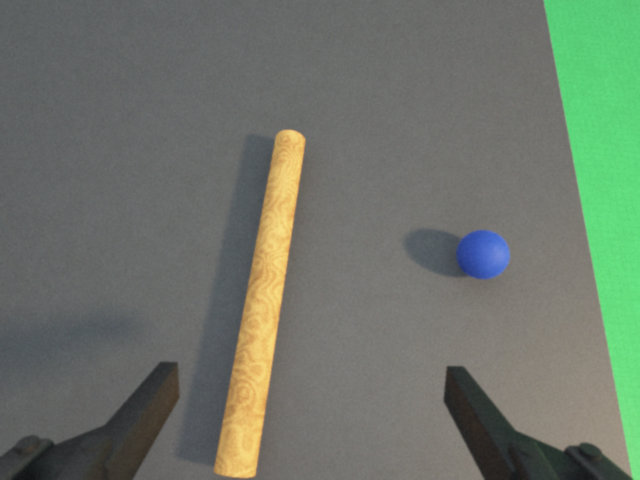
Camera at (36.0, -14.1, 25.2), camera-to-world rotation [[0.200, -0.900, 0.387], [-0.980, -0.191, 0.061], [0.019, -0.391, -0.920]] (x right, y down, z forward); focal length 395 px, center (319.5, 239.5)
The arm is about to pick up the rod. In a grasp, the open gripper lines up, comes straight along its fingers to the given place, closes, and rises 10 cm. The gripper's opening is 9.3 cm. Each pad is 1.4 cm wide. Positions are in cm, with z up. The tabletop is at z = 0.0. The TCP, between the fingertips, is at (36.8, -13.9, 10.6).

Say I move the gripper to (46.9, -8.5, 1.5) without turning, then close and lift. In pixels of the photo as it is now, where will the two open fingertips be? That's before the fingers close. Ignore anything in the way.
(194, 213) and (333, 216)

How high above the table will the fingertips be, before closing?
1.5 cm

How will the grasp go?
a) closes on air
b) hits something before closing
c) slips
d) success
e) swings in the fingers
d

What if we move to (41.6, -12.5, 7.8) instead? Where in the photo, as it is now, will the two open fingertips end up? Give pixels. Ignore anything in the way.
(203, 269) and (403, 273)

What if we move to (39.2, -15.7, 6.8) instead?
(260, 340) and (462, 343)

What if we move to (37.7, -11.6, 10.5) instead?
(127, 340) and (383, 345)

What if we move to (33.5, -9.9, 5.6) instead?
(99, 445) and (312, 448)

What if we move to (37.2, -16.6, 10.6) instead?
(256, 385) and (521, 389)

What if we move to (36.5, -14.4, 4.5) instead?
(225, 397) and (416, 399)

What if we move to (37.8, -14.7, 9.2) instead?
(217, 360) and (455, 364)

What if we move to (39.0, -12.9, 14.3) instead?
(129, 283) and (455, 289)
